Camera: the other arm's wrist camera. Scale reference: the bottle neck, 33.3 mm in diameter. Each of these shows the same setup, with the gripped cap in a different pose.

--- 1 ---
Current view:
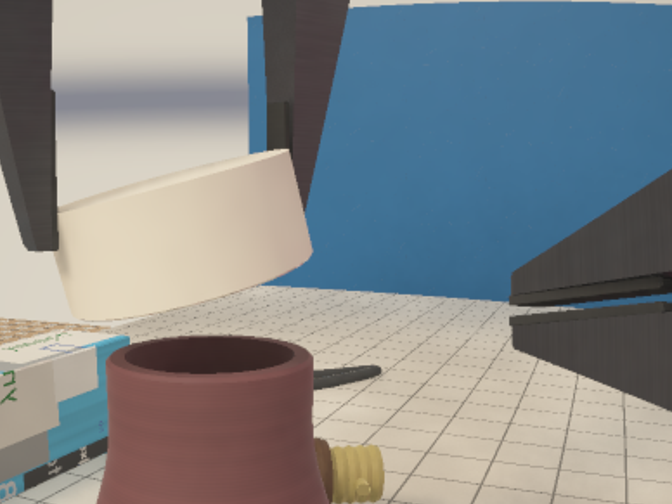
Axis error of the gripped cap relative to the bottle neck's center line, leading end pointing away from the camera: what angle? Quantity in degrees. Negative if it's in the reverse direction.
4

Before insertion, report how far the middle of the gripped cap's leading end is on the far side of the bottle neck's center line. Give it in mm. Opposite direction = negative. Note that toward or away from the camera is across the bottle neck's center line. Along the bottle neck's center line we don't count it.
-0.8

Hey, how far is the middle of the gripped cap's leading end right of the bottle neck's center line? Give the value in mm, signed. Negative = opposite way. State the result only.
-2.6

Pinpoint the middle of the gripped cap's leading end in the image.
(191, 279)

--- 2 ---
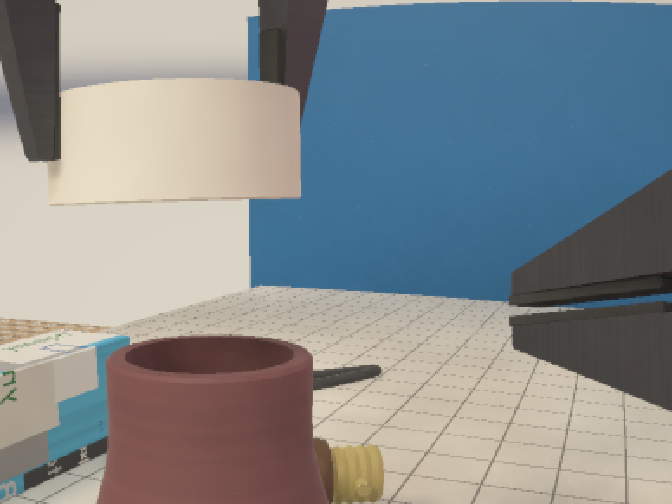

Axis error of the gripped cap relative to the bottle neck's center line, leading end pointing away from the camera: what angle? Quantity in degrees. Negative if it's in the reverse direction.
-1

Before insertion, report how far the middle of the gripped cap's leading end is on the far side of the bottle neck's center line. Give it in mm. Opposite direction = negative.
-0.7

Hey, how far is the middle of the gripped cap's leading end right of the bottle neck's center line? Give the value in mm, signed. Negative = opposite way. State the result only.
-5.0

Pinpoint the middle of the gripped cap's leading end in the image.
(174, 200)
